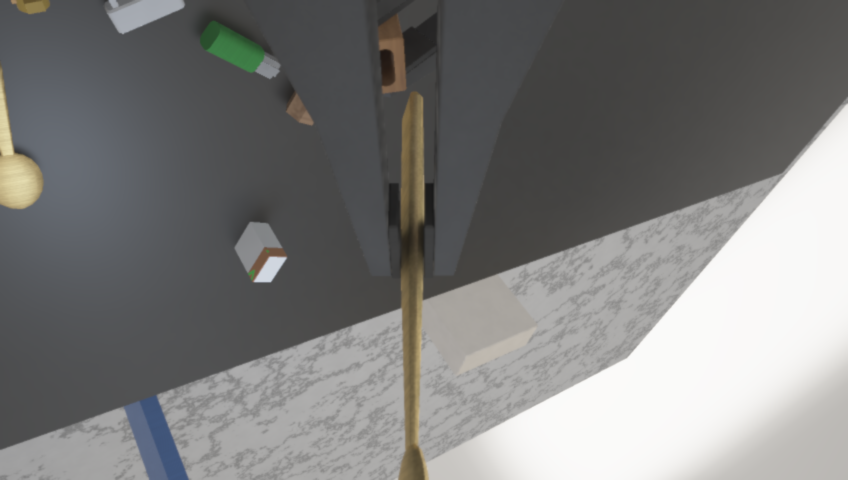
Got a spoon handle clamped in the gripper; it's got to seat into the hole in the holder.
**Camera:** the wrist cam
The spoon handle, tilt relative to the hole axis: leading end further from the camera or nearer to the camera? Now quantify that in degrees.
Further, 1°
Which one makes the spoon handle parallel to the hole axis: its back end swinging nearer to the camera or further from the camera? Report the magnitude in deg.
Further, 1°
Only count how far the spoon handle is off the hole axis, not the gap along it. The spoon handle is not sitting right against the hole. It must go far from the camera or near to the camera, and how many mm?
Near to the camera, by 8.2 mm.
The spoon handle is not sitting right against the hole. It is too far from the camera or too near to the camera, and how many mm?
Too far from the camera, by 8.2 mm.
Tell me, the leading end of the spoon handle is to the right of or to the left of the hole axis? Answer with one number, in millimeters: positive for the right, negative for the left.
6.0
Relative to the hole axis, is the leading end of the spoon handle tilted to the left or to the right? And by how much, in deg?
Right, 9°
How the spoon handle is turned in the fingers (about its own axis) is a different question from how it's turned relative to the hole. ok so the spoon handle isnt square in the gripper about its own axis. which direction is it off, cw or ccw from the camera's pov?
cw
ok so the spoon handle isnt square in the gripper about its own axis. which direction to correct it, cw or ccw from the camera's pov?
ccw
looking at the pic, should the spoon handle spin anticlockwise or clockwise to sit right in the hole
anticlockwise
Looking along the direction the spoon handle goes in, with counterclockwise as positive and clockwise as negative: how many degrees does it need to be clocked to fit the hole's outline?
16°
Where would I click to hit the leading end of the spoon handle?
(412, 100)
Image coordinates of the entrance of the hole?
(385, 68)
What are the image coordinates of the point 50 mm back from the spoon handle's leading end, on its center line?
(412, 233)
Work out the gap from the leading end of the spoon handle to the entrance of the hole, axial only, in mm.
7.8 mm
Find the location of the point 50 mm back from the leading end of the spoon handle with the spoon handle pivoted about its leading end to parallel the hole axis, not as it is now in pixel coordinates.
(441, 232)
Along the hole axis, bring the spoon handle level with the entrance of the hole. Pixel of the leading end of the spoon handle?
(408, 83)
